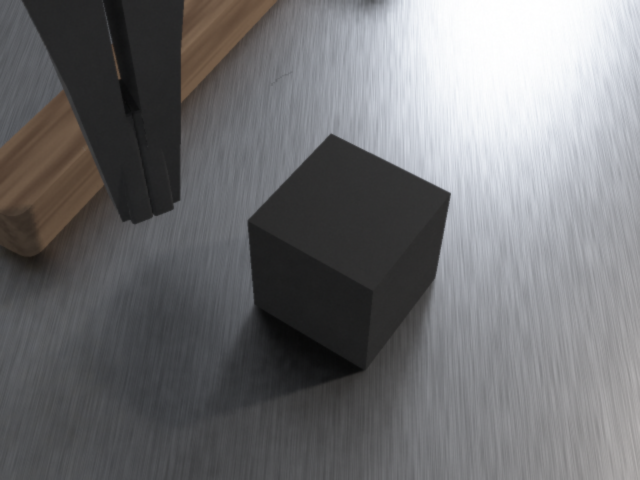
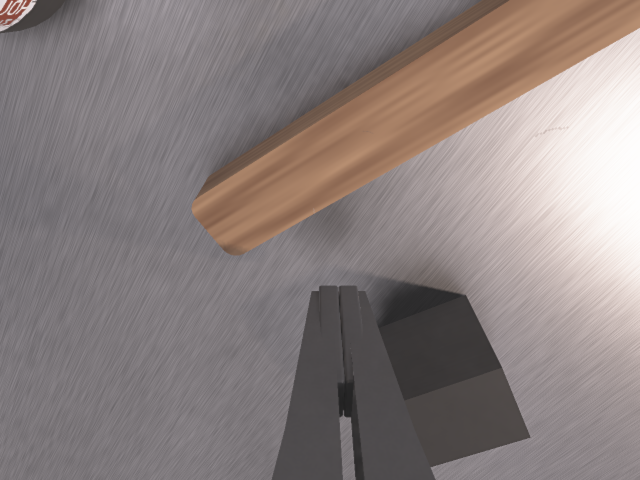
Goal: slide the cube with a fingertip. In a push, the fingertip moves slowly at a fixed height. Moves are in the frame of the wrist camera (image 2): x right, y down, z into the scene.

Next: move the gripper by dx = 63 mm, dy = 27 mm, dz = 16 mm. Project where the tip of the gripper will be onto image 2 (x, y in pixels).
[502, 367]

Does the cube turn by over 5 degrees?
Yes
